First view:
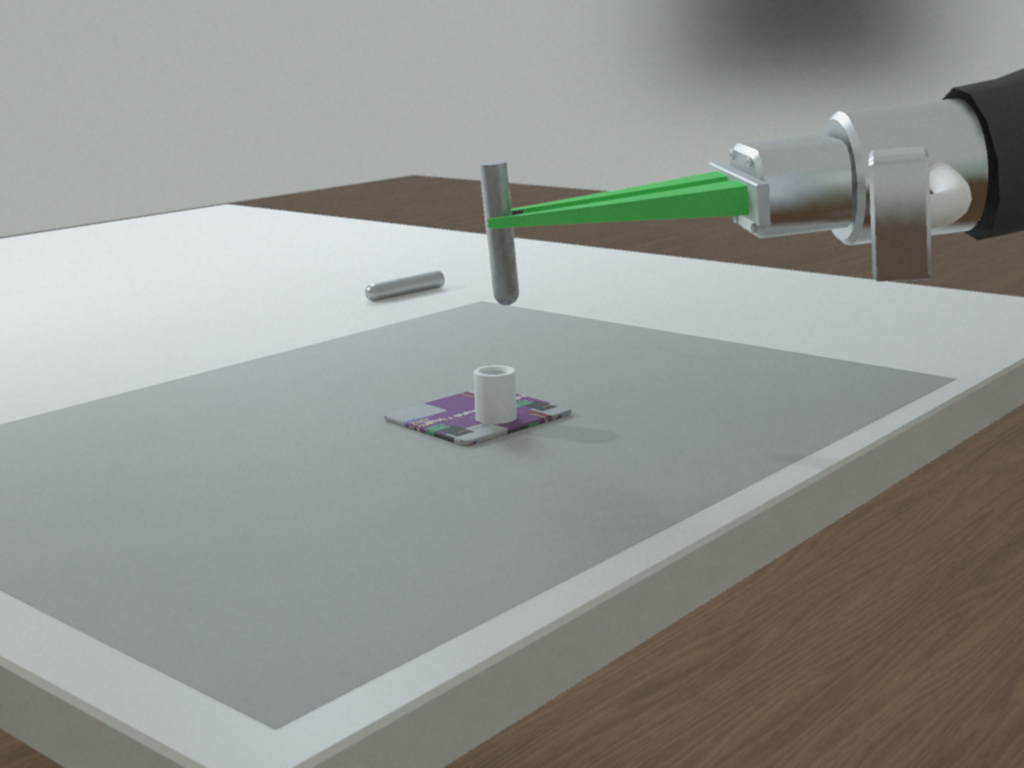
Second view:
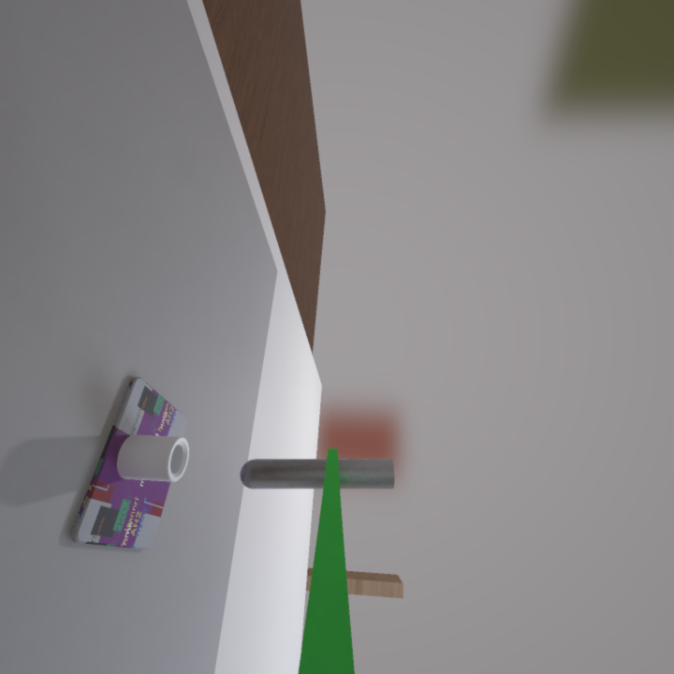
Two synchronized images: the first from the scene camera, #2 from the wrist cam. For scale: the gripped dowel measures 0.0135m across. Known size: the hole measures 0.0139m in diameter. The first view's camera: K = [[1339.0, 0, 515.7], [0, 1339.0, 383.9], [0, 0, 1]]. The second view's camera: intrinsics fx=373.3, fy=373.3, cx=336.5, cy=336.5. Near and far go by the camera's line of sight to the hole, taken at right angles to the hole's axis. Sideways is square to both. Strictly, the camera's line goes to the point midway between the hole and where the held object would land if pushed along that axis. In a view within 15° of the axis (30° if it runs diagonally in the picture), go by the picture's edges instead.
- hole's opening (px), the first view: (494, 370)
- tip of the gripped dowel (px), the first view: (507, 305)
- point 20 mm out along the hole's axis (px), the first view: (493, 332)
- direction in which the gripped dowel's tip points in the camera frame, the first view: [0.10, 0.95, 0.28]
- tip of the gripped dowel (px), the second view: (240, 473)
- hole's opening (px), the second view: (179, 459)
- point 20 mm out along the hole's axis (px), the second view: (218, 461)
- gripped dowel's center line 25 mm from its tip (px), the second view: (293, 473)
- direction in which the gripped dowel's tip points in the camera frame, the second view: [-1.00, 0.00, 0.01]
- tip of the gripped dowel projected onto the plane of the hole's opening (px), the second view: (172, 469)
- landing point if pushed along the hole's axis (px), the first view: (509, 369)
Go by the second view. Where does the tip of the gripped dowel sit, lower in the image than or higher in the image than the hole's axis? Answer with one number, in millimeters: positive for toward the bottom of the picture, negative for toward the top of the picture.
5.2
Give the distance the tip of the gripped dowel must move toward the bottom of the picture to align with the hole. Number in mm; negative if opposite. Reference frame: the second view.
-5.2
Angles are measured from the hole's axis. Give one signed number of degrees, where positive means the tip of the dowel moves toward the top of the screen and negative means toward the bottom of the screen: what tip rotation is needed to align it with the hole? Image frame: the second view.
3
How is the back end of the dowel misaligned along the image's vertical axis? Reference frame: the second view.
Tilted up
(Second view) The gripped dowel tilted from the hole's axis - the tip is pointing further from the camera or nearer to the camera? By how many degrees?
nearer, 3°
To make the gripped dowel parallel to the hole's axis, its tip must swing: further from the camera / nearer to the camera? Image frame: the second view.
further
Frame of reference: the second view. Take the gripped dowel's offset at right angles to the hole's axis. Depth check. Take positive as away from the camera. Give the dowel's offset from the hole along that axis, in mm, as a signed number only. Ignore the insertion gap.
-5.4
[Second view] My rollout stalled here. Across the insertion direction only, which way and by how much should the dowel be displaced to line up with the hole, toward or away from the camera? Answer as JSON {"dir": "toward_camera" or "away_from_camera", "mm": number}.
{"dir": "away_from_camera", "mm": 5.4}
